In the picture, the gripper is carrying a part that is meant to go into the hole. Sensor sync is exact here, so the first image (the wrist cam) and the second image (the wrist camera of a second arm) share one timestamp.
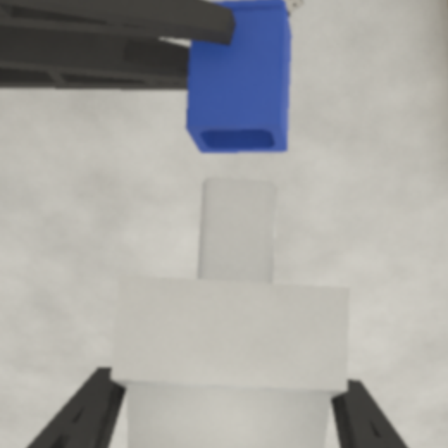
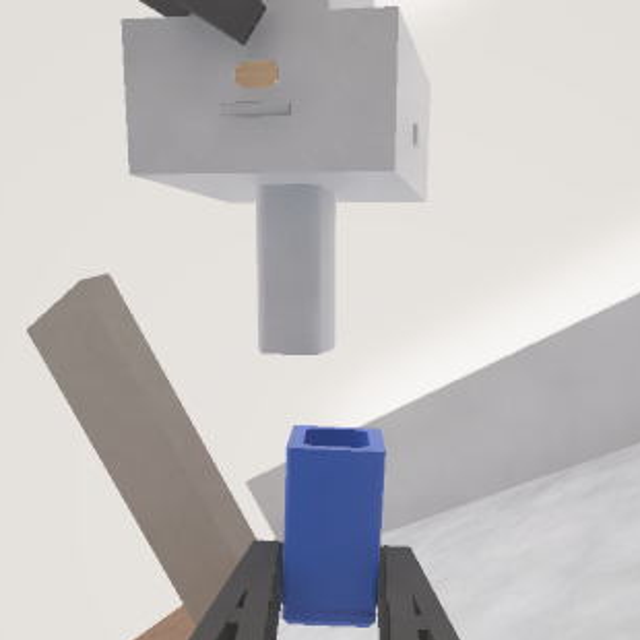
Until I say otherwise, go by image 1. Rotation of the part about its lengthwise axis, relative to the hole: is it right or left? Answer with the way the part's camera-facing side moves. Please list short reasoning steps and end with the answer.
Across its tip, its midline runs from (204, 185) to (274, 189)
Matched to the hole, that would run from (205, 188) to (274, 187)
So it's rolled about 11° right
So: Right

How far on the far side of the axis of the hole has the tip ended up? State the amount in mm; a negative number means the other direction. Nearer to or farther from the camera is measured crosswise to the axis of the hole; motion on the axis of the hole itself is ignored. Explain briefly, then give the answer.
Image 1: tip at (239, 187), hole at (238, 139)
Image 2: tip at (298, 350), hole at (336, 437)
Let g be the gap along the axis, d the offset away from image 1's camera, and s the offset to the right in image 1
s ≈ 0.8 mm
In image 1 it looks 8.8 mm out along the axis: 0.92 g + 0.39 d = 8.8
In image 2 it looks -6.2 mm across the axis (right is positive): 0.98 d + 0.19 s = -6.2
Solving: g = 12.3 mm, d = -6.5 mm
So: -6.5

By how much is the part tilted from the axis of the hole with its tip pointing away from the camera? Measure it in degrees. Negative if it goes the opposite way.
+2

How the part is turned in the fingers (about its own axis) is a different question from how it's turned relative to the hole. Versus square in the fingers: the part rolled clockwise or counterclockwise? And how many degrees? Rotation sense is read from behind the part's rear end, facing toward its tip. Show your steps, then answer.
Across its tip, its midline runs from (204, 185) to (274, 189)
Square in the fingers, that would run from (204, 185) to (274, 189)
So it's rolled about 0°
So: 0 deg

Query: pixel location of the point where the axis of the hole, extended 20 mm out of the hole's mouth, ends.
(233, 235)

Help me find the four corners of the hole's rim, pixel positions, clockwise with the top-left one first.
(197, 130), (270, 128), (276, 148), (208, 149)

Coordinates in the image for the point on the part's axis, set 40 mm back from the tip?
(229, 395)

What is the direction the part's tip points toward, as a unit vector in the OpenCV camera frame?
[0.05, -0.99, 0.15]

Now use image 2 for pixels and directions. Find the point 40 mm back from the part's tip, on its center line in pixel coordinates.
(296, 52)

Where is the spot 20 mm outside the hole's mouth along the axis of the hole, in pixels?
(342, 299)

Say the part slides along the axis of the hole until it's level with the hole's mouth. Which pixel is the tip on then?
(295, 433)

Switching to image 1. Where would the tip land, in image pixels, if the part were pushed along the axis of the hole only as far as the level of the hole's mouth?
(242, 126)

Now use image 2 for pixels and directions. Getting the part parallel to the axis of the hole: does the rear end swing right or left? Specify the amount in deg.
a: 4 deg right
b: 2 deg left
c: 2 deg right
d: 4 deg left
c

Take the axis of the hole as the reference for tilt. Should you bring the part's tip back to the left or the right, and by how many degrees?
The left, 2°
